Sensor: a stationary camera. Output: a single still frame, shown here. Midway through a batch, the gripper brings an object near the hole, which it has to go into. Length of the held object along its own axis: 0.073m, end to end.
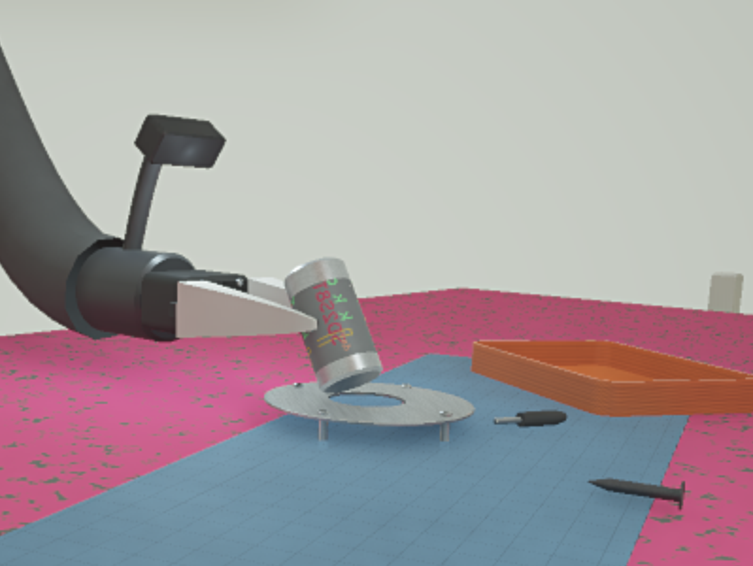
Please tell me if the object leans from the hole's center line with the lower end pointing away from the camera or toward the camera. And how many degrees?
23 deg toward
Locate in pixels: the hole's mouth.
(366, 399)
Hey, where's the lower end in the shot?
(352, 382)
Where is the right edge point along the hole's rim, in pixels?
(405, 401)
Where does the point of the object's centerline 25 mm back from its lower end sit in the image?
(338, 343)
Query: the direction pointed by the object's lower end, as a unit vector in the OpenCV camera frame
[0.29, 0.92, -0.25]
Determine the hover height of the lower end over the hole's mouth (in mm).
10.1
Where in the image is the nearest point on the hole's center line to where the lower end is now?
(367, 382)
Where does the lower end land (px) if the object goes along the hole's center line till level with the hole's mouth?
(351, 399)
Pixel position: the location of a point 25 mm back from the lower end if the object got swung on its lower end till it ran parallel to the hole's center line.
(354, 339)
